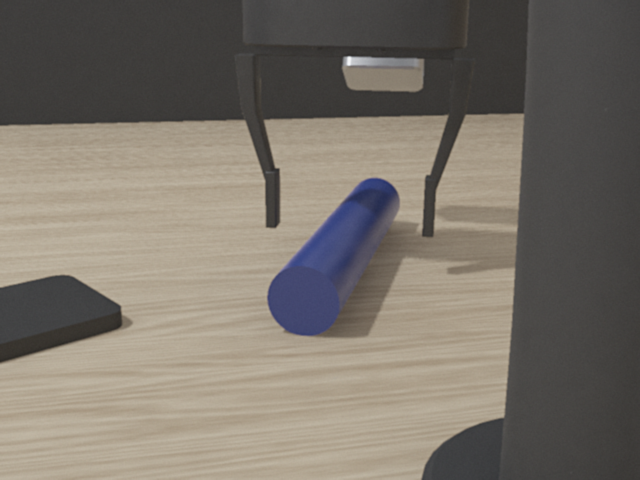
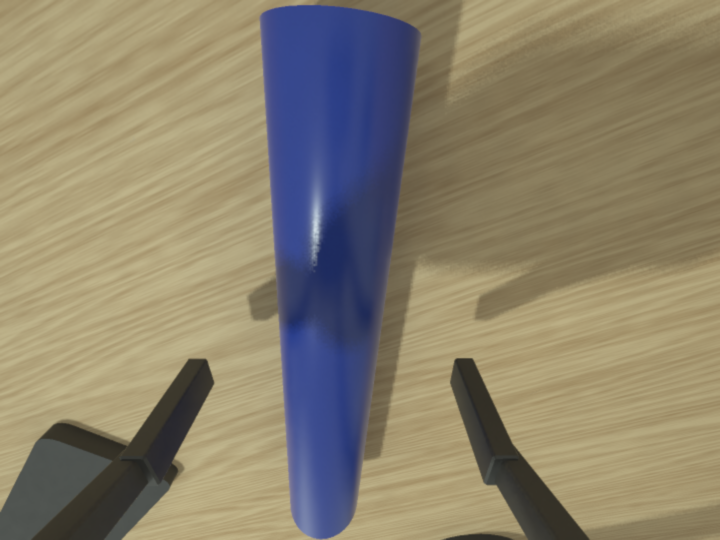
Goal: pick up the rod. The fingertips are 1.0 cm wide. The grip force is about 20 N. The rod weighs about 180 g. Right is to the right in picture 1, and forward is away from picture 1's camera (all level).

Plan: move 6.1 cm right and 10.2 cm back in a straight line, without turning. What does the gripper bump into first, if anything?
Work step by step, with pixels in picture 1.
Path of the gripper's tip: (349, 229) to (486, 292)
Height above the table: 2.5 cm to 2.5 cm
After 3.7 cm, a finger hits the rod at (306, 243).
Answer: The rod
